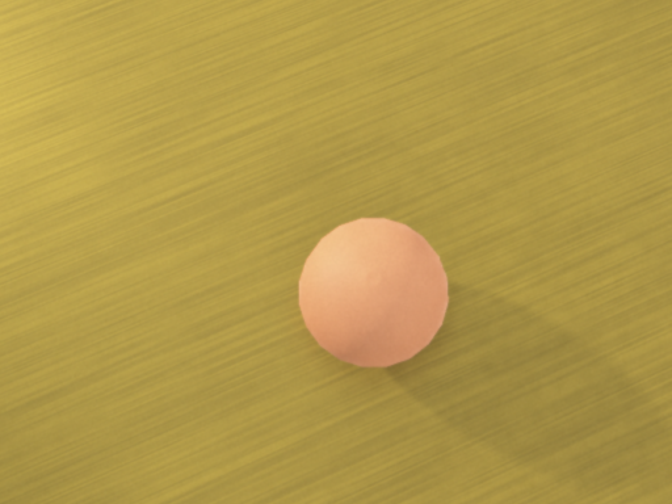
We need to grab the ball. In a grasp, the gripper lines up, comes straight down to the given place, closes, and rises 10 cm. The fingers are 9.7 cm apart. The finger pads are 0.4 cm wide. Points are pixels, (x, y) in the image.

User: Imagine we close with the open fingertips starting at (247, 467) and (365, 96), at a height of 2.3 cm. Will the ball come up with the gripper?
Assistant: No.
